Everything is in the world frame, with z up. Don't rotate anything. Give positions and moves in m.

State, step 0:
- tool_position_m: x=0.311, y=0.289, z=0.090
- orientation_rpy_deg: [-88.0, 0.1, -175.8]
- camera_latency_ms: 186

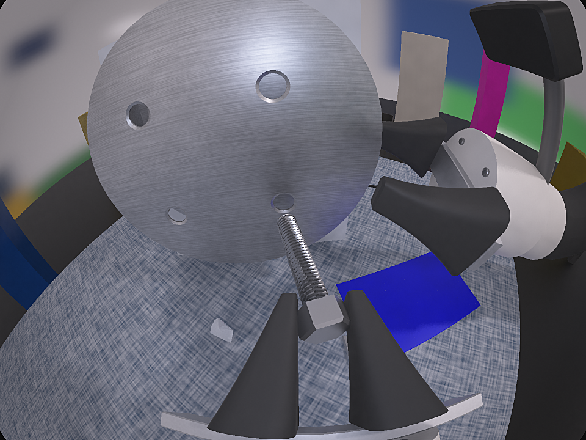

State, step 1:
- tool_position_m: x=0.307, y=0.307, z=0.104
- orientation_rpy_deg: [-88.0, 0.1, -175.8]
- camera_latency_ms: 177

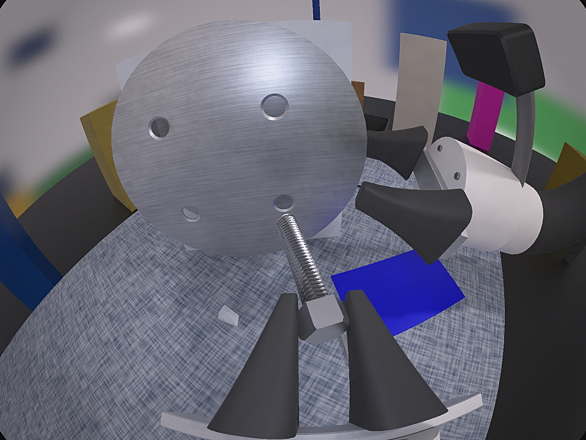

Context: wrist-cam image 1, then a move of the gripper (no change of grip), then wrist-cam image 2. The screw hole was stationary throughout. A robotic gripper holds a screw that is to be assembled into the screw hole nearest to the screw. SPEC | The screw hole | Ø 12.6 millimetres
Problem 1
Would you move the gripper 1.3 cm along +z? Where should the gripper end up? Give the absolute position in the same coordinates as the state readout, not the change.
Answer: x=0.307, y=0.307, z=0.117
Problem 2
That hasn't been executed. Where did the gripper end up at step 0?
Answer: x=0.311, y=0.289, z=0.090
